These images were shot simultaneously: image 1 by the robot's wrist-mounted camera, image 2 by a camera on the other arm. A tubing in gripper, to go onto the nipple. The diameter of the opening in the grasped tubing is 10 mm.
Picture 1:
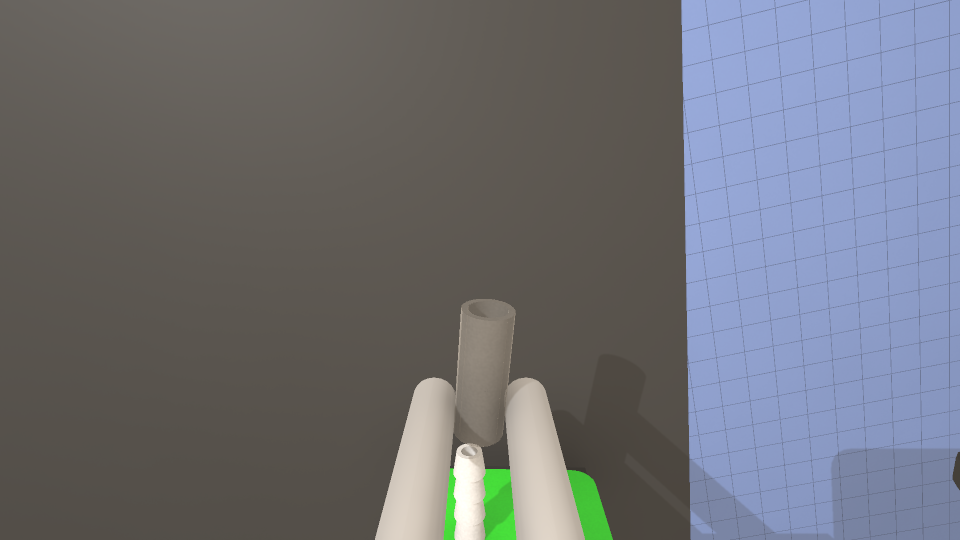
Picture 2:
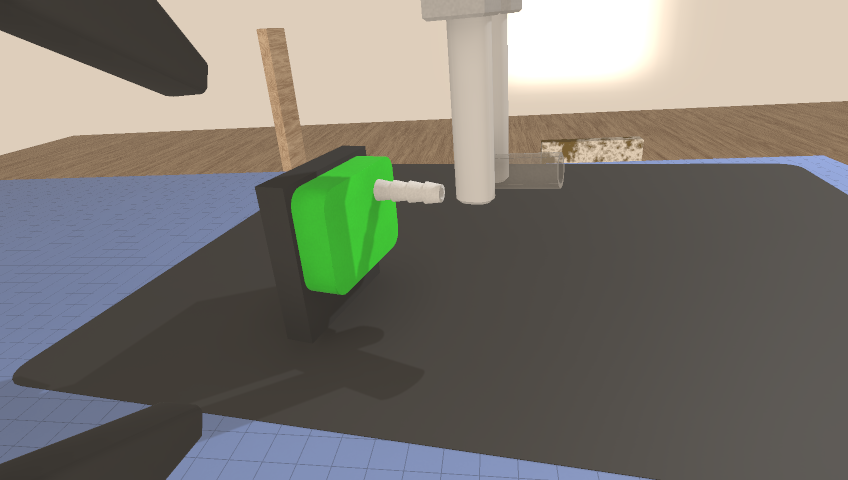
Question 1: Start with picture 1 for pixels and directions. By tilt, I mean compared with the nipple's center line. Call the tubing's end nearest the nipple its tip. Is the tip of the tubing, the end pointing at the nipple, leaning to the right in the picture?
No

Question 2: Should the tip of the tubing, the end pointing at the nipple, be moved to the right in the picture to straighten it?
Yes

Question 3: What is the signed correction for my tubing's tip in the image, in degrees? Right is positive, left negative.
4°

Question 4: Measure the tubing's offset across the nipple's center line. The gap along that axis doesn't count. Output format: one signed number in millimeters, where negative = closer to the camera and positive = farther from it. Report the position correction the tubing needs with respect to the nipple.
10.8

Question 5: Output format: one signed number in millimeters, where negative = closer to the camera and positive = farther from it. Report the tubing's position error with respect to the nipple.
-10.8

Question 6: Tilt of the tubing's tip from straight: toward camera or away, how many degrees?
Away, 5°

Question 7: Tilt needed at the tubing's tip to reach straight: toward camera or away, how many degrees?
Toward, 5°

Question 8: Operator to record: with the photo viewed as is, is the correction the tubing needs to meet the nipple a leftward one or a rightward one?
Leftward
